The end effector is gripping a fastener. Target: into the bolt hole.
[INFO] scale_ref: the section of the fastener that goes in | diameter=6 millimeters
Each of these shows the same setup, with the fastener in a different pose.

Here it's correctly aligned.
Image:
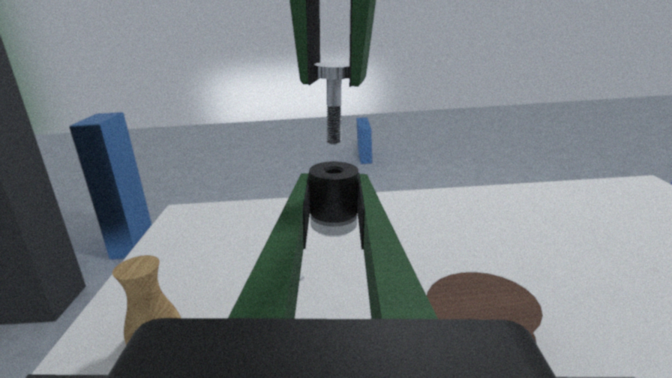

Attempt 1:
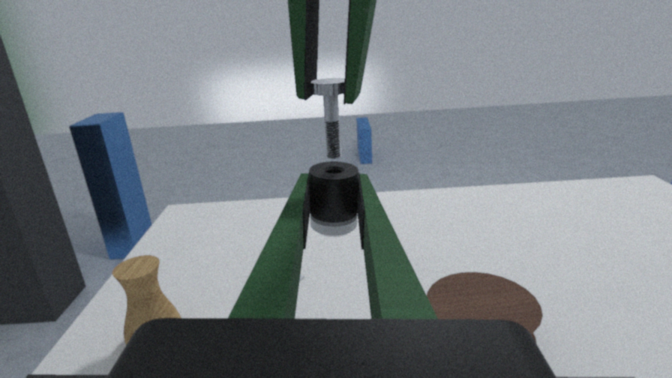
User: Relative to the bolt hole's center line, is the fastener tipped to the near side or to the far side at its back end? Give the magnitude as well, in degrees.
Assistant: 1° to the far side
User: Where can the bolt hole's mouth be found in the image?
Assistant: (333,169)

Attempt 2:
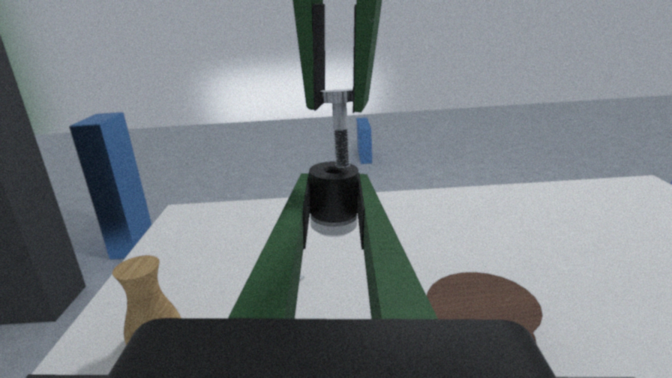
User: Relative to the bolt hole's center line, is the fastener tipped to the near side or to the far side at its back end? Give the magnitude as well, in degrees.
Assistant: 7° to the far side
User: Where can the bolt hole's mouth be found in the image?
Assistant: (333,169)

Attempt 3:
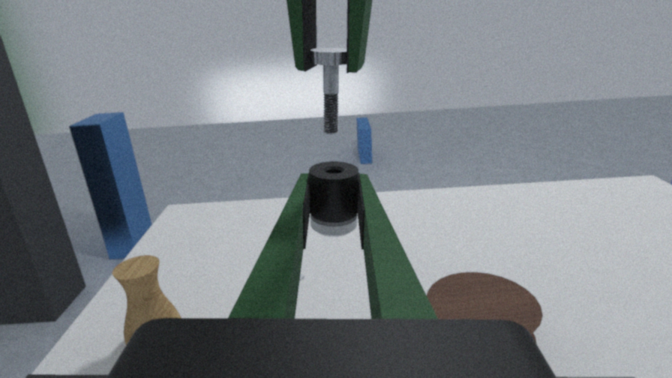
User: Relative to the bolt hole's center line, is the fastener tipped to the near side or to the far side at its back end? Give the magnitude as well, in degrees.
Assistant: 0°
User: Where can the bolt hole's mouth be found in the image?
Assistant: (333,169)

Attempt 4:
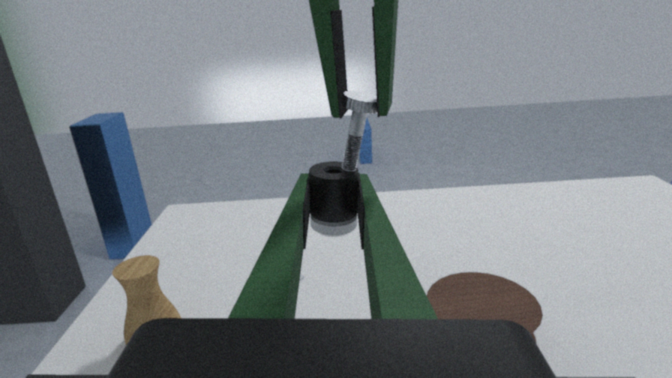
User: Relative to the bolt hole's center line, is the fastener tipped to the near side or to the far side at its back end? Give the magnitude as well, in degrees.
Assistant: 3° to the near side
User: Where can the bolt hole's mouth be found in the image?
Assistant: (333,169)

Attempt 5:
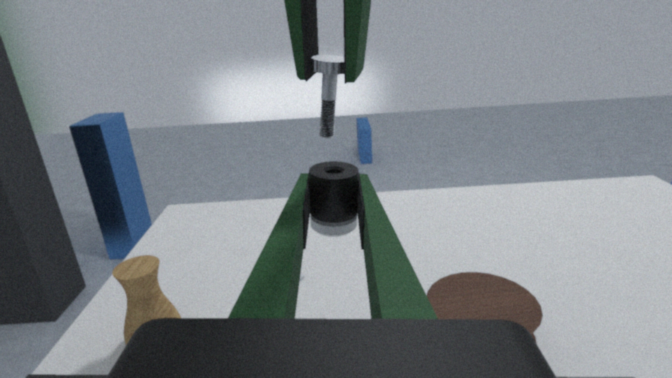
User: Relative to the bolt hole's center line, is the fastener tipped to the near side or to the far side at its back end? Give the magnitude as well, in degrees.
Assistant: 3° to the near side
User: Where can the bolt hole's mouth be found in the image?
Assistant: (333,169)

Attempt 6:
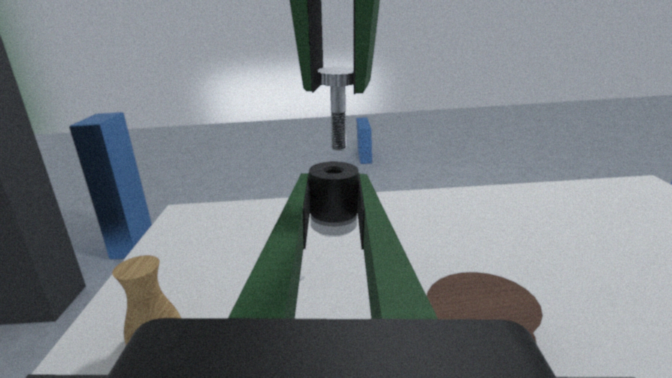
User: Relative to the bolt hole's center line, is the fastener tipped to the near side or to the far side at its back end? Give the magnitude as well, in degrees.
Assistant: 3° to the near side
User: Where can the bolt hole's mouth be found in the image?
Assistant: (333,169)
